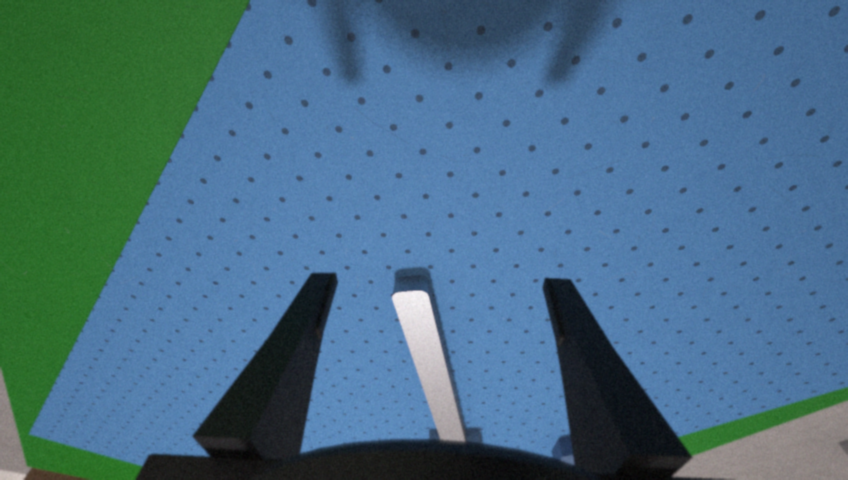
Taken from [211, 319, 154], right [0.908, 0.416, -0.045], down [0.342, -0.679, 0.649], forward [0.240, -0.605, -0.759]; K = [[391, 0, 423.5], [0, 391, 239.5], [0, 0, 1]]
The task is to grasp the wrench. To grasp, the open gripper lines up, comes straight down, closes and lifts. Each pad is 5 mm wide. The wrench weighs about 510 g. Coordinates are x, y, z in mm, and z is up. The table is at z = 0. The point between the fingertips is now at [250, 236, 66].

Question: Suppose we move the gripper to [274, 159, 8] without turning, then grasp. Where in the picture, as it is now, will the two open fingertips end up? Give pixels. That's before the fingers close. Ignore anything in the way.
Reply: [361, 300] and [476, 303]

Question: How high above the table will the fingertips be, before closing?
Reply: 8 mm

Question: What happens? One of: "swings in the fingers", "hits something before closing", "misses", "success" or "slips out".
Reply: swings in the fingers
